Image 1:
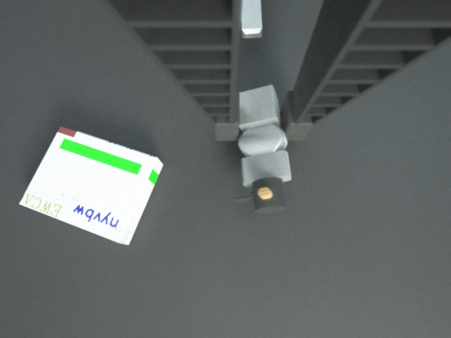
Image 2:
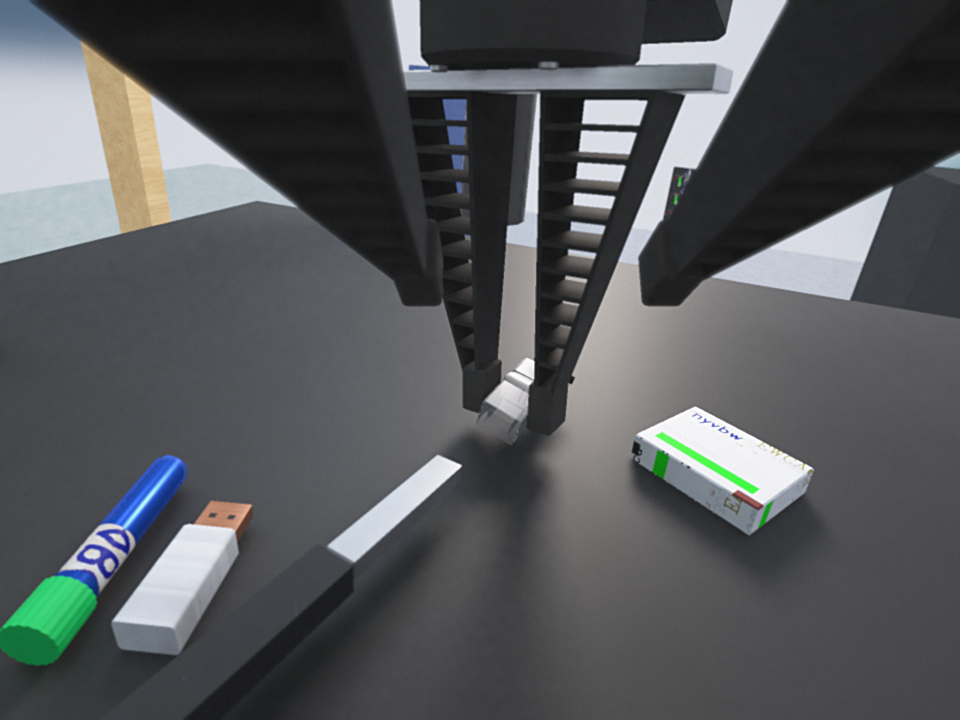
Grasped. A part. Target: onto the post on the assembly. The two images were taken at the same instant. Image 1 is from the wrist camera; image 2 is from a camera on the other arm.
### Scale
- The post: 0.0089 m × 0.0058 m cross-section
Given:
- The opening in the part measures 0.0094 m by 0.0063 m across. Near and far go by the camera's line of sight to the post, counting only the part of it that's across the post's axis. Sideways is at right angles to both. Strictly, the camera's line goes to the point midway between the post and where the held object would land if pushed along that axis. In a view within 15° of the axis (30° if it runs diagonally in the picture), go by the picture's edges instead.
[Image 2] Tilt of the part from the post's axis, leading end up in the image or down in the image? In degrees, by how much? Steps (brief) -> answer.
Leading end at (497, 423)
20 mm back along its center line: (521, 395)
If it were straight, that would be at (524, 400)
The difference has a component of 5.1 px up in the image
At about 2.65 px/mm, that's 5.1 / 2.65 = 1.9 mm
Its tail end leans asin(1.9 / 20) = 5° that way, so its leading end points down in the image
So: 5° down
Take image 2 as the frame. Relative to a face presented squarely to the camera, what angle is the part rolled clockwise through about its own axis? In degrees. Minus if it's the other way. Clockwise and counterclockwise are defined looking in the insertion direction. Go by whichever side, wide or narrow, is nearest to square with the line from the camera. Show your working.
Across its leading end, its midline runs from (479, 412) to (516, 434)
Square to the camera, that would run from (481, 408) to (514, 438)
So it's rolled about 15° clockwise
So: 15
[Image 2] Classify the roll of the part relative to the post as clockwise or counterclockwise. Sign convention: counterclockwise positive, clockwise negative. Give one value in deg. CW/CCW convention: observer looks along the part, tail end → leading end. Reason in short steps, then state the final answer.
Across its leading end, its midline runs from (479, 412) to (516, 434)
Matched to the post, that would run from (478, 416) to (517, 430)
So it's rolled about 15° counterclockwise
So: 15
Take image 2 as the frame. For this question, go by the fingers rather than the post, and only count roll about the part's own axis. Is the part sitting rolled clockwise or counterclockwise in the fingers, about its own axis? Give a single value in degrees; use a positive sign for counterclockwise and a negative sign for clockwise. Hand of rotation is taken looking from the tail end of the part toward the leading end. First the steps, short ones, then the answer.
Across its leading end, its midline runs from (479, 412) to (516, 434)
Square in the fingers, that would run from (478, 418) to (517, 428)
So it's rolled about 19° counterclockwise
So: 19
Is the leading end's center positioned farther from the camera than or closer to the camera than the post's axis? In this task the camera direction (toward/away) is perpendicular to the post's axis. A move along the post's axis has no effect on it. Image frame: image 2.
farther
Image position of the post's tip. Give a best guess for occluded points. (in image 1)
(252, 35)
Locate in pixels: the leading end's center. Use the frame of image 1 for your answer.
(257, 96)
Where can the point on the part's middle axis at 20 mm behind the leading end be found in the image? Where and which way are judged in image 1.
(262, 138)
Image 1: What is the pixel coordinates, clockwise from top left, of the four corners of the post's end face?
(245, 34), (258, 33), (258, 37), (245, 38)
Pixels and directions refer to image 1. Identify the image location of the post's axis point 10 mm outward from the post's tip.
(253, 54)
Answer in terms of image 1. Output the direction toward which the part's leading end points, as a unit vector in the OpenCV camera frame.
[-0.06, -0.92, 0.39]
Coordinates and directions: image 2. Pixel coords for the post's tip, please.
(451, 465)
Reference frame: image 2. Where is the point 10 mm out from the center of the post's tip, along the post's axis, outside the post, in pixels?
(469, 450)
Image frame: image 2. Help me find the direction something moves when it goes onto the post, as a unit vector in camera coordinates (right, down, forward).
[-0.52, 0.35, -0.78]
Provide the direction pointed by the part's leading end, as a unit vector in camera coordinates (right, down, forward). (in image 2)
[-0.48, 0.44, -0.76]
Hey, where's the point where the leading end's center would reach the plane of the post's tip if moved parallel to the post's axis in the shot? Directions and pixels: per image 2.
(448, 466)
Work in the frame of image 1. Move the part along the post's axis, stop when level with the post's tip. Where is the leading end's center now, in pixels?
(254, 36)
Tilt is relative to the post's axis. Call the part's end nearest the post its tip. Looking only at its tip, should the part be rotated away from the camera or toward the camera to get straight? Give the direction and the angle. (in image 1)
Toward the camera, 5°
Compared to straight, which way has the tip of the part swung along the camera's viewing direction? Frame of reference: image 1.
Away from the camera
